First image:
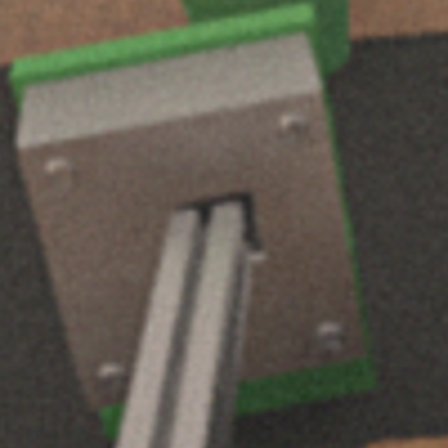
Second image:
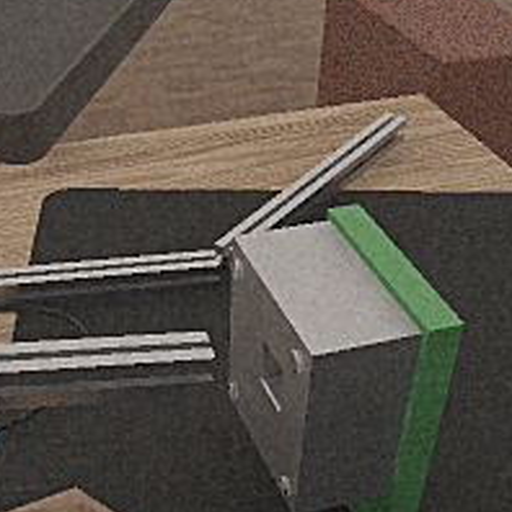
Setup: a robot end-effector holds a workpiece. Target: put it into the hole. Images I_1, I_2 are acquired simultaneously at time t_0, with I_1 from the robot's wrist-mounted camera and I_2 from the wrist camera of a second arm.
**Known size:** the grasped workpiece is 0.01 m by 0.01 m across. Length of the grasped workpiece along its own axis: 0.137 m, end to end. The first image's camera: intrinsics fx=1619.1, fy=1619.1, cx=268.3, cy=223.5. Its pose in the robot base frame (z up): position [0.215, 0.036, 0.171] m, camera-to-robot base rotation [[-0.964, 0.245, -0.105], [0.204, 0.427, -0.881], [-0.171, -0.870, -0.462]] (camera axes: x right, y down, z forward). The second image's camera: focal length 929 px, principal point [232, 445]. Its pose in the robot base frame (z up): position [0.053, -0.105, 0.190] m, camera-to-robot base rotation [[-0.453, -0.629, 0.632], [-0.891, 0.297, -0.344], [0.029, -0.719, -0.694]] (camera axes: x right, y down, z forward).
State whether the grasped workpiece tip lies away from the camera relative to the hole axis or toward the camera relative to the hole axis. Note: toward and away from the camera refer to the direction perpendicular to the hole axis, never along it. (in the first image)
Toward

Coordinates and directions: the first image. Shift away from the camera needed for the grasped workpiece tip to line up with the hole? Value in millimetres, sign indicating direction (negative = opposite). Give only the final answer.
7

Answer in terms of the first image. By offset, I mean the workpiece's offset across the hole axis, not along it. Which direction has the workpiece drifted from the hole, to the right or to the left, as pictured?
It has drifted to the left.

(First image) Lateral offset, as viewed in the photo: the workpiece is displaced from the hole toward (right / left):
Left

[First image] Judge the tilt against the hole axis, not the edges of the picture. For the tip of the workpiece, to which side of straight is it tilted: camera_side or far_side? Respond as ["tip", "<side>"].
["tip", "far_side"]

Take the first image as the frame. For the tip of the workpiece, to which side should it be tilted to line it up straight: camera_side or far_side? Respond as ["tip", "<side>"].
["tip", "camera_side"]

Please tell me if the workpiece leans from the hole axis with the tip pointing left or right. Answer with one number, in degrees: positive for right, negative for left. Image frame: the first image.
7

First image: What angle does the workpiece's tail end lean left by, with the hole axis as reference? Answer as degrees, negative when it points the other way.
7
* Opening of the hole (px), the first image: [221, 231]
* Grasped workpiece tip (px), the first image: [212, 238]
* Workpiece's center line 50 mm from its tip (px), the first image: [182, 410]
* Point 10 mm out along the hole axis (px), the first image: [225, 261]
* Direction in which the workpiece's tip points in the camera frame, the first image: [0.04, -0.41, 0.91]
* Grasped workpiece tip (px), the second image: [208, 362]
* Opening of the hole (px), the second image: [271, 375]
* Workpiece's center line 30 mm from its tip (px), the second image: [73, 371]
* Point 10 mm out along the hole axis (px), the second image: [230, 384]
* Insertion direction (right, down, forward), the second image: [0.94, -0.21, 0.26]
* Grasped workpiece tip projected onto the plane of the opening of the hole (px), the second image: [271, 350]
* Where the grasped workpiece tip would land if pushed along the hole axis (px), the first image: [208, 194]

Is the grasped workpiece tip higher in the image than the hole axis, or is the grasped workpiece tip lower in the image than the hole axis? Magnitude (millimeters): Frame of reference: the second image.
Higher, 6 mm

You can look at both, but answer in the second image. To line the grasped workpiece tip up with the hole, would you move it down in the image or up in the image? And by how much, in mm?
Down, 6 mm
